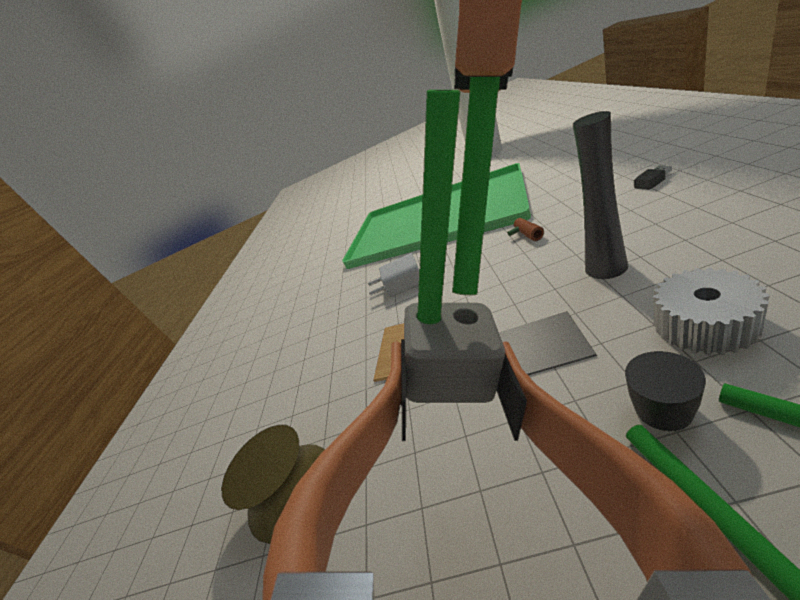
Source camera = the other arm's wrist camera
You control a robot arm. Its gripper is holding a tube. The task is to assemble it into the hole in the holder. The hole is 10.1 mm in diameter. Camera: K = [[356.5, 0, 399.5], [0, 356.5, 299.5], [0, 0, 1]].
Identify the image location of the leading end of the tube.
(464, 293)
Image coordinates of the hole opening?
(465, 316)
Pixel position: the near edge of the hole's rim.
(465, 323)
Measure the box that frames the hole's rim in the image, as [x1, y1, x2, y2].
[453, 308, 478, 323]
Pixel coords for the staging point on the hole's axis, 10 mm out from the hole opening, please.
(468, 295)
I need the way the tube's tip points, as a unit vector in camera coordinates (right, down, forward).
[-0.06, 0.98, 0.20]
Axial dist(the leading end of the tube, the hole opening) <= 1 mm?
no
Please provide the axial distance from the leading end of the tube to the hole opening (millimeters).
13.4
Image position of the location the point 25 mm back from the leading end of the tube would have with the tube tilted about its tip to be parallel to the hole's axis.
(472, 229)
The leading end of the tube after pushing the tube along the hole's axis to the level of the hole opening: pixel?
(460, 321)
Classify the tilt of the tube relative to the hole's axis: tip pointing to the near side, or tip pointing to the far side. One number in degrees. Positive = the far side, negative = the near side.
-22
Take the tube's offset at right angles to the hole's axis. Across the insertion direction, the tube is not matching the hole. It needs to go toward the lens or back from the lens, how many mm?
Back from the lens, 4.3 mm.
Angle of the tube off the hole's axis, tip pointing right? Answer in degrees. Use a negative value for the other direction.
2
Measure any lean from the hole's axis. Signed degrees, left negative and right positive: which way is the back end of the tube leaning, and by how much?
-2°
